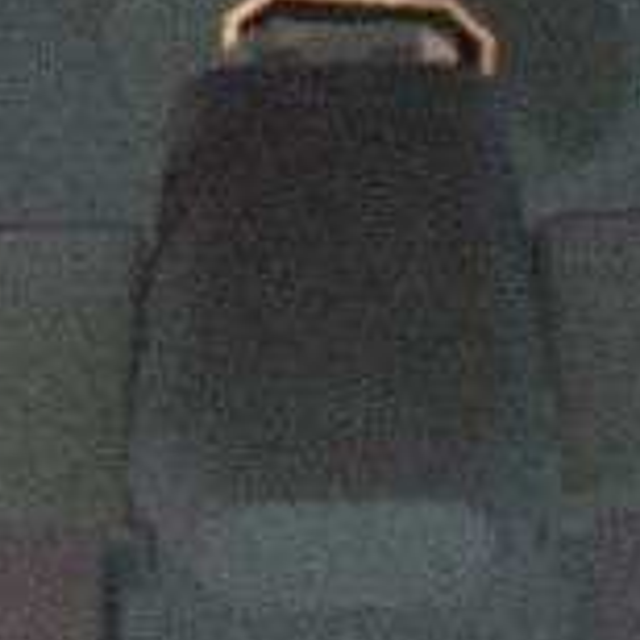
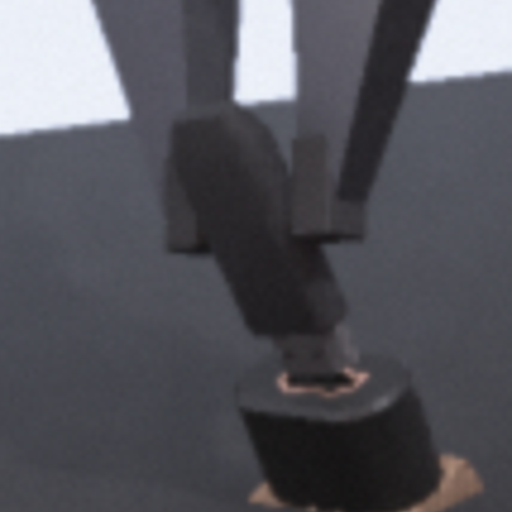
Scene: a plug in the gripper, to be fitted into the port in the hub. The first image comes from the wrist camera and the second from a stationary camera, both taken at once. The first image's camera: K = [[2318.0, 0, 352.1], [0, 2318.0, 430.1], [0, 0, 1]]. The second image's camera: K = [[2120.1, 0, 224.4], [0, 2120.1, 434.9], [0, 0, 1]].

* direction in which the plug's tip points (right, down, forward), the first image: [-0.02, -0.56, 0.83]
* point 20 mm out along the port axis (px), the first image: [323, 199]
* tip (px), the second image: [320, 369]
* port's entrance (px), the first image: [358, 41]
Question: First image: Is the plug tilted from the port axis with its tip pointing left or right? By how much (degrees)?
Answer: left, 6°
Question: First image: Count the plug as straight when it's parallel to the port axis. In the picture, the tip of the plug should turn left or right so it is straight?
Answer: right
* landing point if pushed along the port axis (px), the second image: [324, 381]
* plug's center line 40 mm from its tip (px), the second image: [224, 156]
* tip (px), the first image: [336, 58]
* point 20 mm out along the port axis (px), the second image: [282, 278]
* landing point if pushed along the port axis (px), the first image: [340, 41]
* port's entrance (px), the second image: [319, 380]
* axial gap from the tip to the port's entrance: 2.4 mm
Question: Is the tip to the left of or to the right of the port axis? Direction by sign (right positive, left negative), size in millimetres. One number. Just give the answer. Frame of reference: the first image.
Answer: -1.0
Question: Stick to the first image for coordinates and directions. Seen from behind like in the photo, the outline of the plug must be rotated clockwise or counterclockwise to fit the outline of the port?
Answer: clockwise
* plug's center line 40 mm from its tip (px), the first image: [345, 445]
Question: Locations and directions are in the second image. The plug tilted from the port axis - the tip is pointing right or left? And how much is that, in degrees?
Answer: right, 4°
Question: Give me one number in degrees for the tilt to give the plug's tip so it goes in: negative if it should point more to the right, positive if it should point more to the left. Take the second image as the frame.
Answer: +4°
